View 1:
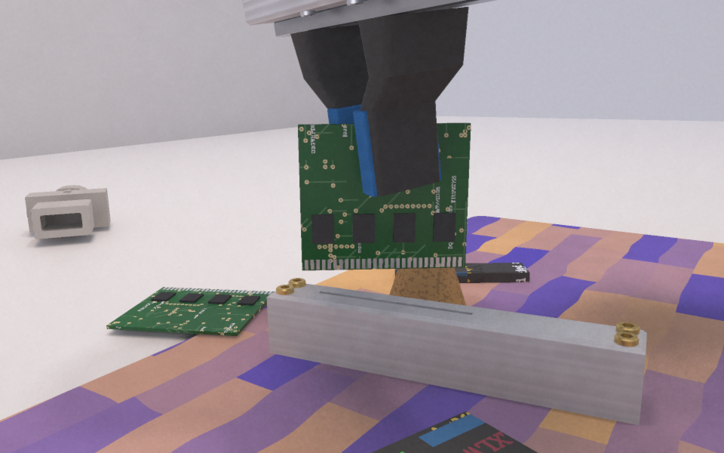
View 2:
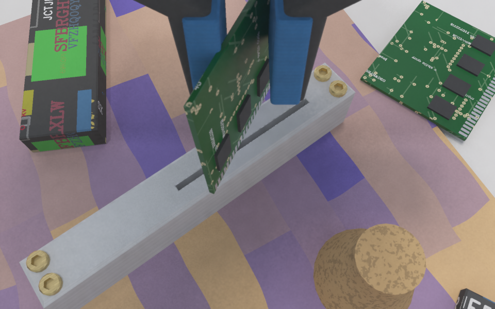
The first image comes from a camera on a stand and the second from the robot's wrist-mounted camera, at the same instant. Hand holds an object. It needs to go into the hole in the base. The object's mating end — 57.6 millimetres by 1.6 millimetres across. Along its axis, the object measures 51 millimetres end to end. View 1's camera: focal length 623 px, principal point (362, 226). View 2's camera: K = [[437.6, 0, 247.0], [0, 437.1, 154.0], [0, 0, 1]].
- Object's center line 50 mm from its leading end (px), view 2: (246, 10)
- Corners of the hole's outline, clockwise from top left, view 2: (175, 185), (304, 98), (308, 102), (179, 189)
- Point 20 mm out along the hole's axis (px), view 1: (391, 247)
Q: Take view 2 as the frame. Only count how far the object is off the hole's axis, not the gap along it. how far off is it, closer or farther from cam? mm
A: farther, 2.2 mm
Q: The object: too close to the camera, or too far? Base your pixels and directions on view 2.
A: Too far
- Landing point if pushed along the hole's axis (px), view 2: (250, 136)
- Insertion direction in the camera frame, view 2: [0.00, 0.43, 0.90]
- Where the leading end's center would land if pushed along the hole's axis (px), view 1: (384, 301)
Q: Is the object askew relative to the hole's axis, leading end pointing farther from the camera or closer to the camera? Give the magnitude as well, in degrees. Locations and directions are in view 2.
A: 0 degrees
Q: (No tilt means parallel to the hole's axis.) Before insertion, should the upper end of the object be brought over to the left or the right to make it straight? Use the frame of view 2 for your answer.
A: right
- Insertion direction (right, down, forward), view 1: [0.02, 0.97, 0.23]
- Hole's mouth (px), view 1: (392, 302)
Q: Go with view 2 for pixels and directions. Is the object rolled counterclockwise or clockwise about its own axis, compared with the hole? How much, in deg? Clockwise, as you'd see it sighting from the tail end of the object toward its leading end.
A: Counterclockwise, 28 degrees
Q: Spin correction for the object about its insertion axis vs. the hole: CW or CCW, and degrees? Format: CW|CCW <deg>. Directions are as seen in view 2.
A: CW 28
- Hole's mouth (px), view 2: (245, 142)
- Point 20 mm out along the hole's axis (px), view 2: (245, 113)
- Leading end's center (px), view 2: (250, 119)
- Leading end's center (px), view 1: (384, 268)
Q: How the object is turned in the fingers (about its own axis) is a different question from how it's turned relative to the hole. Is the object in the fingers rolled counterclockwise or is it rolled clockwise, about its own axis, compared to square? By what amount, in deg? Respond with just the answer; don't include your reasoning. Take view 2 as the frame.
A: Clockwise, 25 degrees
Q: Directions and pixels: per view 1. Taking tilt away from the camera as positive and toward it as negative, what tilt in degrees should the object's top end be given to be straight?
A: +2°
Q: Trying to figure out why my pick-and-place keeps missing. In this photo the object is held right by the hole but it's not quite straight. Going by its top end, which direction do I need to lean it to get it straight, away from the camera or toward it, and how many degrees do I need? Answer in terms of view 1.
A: Away from the camera, 2°
